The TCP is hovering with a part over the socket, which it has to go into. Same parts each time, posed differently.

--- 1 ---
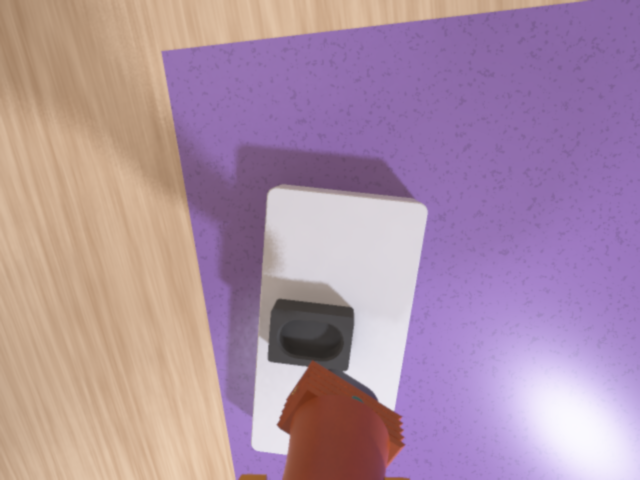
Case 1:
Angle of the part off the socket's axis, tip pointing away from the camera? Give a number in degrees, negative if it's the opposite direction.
0

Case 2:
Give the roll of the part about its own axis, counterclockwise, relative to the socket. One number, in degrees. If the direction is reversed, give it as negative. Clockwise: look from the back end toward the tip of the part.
-25
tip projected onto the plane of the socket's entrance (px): (345, 353)
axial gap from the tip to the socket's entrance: 29.4 mm

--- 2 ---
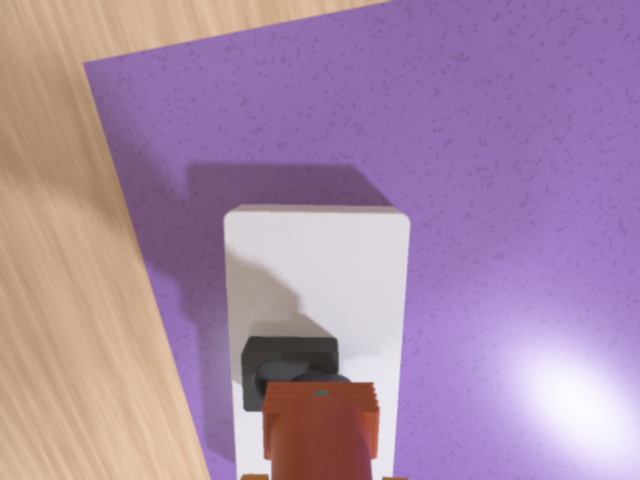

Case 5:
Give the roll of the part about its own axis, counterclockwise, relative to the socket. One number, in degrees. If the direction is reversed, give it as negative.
0
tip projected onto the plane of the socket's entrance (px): (320, 381)
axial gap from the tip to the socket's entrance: 6.3 mm

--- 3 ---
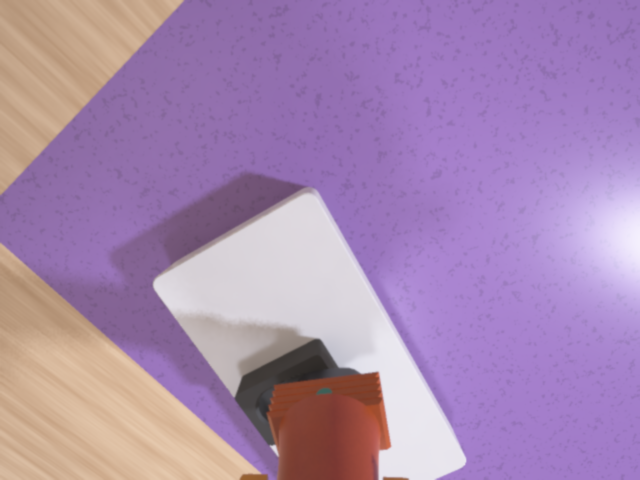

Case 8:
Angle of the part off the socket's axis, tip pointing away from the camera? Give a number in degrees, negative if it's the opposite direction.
-2

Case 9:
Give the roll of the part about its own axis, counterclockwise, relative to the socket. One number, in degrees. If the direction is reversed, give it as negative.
-19
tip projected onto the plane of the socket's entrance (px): (331, 384)
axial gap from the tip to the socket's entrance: 1.3 mm

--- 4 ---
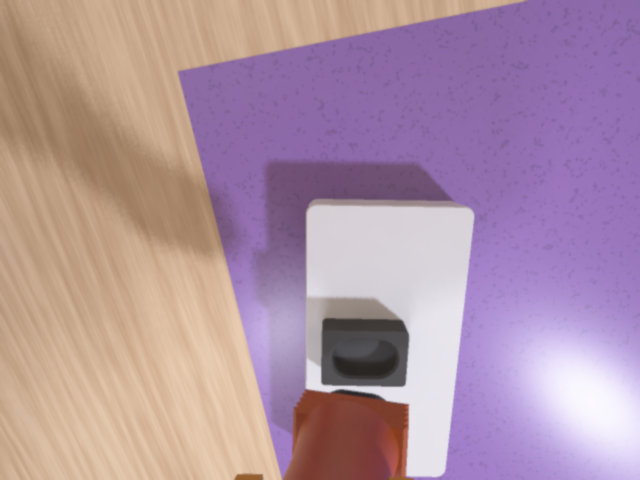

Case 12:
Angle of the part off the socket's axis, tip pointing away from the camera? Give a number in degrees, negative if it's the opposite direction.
12

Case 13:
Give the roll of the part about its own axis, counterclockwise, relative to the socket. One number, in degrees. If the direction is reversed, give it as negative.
0
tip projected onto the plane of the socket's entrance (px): (353, 371)
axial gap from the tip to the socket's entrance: 24.7 mm
